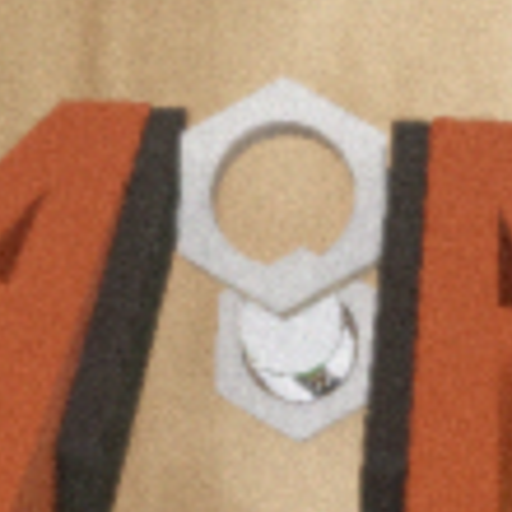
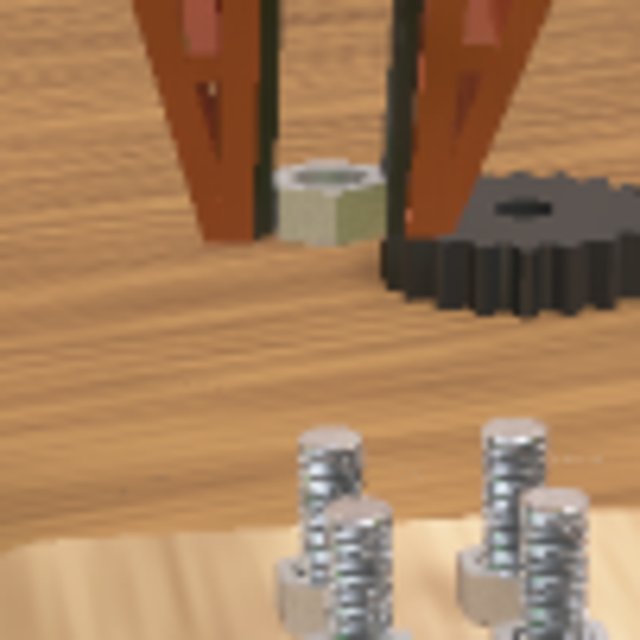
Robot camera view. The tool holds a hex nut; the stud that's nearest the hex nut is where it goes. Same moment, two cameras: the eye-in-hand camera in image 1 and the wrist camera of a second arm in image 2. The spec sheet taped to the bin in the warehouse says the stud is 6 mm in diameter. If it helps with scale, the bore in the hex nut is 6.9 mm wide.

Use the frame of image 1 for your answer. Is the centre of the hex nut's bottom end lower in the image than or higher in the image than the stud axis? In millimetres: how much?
3.9 mm higher
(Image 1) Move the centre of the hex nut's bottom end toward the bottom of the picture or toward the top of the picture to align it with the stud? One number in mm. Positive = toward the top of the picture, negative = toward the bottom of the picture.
-3.9
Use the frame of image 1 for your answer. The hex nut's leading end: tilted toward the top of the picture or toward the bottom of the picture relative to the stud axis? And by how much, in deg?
0.1° up
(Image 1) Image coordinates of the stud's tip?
(290, 322)
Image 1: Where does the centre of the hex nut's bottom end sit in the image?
(287, 207)
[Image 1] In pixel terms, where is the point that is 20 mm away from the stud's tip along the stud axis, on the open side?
(273, 283)
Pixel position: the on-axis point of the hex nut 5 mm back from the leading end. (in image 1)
(282, 193)
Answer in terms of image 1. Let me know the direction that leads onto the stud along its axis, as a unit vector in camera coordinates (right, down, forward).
[-0.01, 0.28, 0.96]
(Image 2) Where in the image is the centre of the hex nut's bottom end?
(328, 231)
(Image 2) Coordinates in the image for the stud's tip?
(330, 437)
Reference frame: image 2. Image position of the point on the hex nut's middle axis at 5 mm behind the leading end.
(328, 177)
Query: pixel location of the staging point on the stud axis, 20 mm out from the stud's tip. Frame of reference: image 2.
(328, 222)
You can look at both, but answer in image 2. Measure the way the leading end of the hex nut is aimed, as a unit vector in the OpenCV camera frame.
[0.03, 0.95, 0.32]
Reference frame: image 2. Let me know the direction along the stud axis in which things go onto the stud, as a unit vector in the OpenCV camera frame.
[0.03, 0.95, 0.31]
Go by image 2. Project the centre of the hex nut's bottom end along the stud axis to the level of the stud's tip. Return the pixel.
(330, 422)
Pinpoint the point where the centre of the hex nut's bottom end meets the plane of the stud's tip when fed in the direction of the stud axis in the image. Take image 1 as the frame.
(301, 250)
